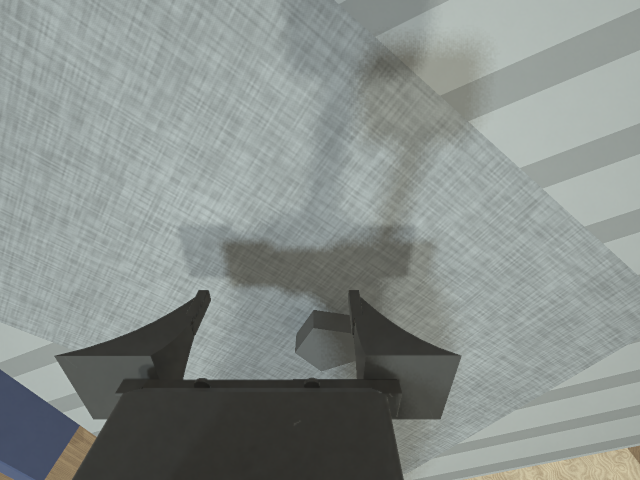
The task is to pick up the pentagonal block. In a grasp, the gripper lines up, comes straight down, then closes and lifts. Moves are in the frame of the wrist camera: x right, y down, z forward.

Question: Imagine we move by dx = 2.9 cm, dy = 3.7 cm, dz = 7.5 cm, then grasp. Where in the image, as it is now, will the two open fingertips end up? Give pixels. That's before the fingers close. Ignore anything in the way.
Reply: [287, 328] and [379, 328]

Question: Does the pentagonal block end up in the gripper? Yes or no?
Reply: Yes

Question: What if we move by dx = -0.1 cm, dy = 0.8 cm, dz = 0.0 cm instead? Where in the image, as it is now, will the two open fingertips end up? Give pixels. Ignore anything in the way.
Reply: [207, 312] and [345, 312]

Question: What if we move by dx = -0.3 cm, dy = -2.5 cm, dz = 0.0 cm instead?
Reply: [205, 243] and [342, 243]

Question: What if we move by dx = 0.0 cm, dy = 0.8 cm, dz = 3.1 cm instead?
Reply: [229, 298] and [343, 298]
